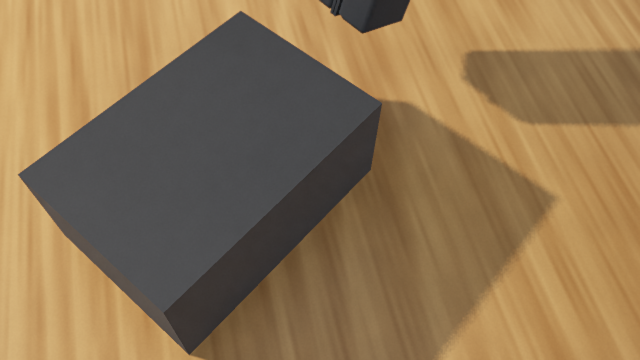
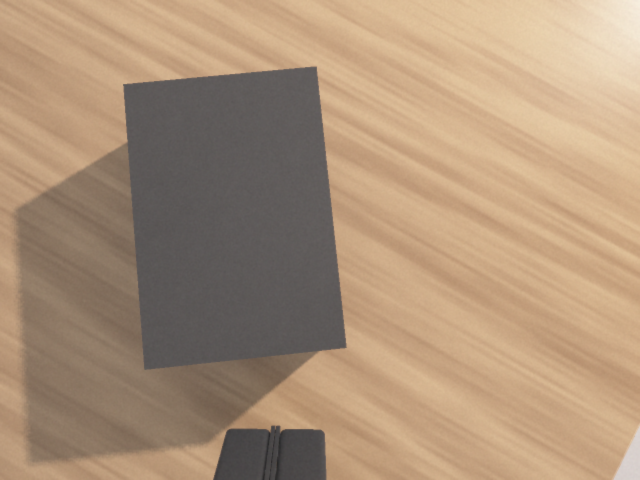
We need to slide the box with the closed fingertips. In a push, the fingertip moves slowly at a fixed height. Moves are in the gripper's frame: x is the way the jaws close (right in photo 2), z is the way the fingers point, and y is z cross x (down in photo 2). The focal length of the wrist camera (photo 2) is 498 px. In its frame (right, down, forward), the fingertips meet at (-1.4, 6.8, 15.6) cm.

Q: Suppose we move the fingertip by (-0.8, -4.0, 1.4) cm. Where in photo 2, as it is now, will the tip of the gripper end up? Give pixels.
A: (252, 320)

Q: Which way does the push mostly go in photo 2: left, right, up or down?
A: up

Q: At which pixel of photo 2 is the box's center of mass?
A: (241, 221)

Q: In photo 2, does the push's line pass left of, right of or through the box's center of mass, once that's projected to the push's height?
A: Through it

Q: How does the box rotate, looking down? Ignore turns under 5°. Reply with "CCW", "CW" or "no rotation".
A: no rotation

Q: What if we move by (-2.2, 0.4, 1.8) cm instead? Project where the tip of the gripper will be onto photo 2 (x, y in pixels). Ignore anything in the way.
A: (215, 432)

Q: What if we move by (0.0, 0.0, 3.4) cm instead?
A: (282, 397)

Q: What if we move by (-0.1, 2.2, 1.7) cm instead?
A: (276, 478)

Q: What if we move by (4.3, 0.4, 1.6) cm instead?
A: (402, 438)
